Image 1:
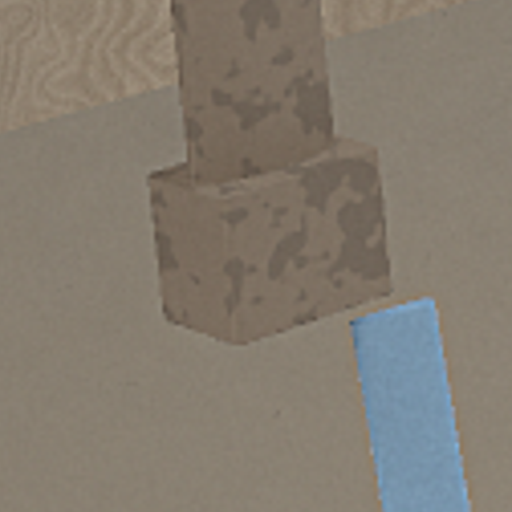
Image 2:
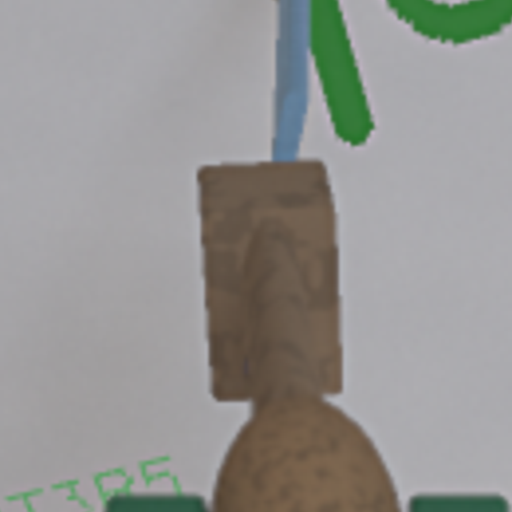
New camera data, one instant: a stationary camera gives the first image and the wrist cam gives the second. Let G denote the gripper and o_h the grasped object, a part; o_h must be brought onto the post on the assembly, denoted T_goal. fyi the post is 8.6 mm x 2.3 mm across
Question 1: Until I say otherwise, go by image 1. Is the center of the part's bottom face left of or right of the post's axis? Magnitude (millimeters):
left, 10 mm

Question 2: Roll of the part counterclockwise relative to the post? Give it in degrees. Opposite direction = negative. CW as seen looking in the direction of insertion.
14

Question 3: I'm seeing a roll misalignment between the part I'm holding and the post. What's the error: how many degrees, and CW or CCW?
14° CCW

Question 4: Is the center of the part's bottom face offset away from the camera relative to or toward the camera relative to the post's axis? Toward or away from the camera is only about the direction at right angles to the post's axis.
toward

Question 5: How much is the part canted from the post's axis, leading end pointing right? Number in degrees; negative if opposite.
-4
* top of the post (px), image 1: (392, 311)
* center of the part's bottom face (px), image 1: (278, 306)
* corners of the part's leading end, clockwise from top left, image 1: (160, 320), (316, 266), (396, 293), (238, 348)
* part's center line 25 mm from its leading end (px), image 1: (251, 52)
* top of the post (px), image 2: (289, 133)
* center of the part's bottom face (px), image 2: (266, 253)
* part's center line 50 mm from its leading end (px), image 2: (295, 462)
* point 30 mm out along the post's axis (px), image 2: (287, 249)
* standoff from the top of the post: 4 mm
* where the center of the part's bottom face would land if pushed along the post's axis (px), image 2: (266, 239)
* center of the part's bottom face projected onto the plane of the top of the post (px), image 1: (285, 343)

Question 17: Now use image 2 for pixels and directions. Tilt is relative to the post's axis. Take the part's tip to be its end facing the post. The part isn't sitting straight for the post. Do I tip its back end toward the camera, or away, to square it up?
Away

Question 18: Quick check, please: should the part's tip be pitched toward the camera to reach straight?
Yes
